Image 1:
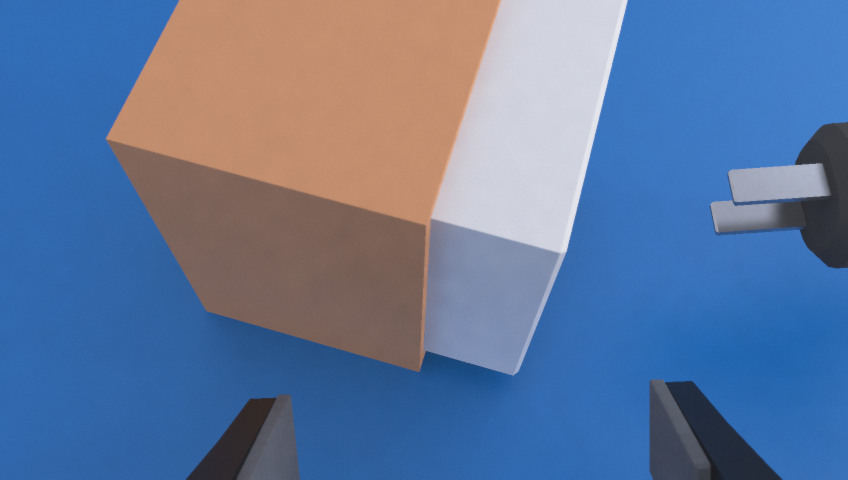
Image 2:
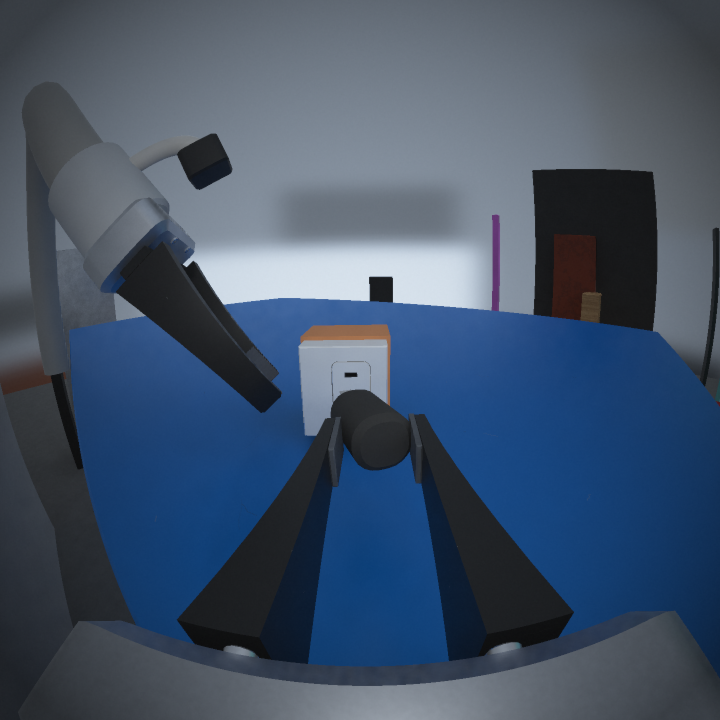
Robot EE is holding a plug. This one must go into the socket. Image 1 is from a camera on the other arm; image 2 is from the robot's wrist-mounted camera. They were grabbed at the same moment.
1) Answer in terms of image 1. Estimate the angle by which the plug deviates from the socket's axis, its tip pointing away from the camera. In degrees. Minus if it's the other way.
-6

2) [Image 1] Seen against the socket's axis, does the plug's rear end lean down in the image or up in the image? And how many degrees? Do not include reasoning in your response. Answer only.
up, 18 degrees

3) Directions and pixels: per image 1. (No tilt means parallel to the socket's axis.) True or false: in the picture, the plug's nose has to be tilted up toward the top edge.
True
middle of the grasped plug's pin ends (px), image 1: (721, 203)
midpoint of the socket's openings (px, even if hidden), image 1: (580, 157)
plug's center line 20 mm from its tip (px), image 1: (832, 196)
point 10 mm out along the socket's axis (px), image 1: (634, 171)
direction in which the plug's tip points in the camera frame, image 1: [-1.00, 0.07, 0.03]
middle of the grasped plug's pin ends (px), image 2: (346, 402)
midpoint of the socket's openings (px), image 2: (351, 384)
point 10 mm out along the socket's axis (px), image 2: (350, 390)
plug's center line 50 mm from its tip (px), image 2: (376, 435)
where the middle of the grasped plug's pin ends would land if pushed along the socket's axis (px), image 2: (349, 386)
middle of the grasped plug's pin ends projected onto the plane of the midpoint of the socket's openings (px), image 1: (578, 166)
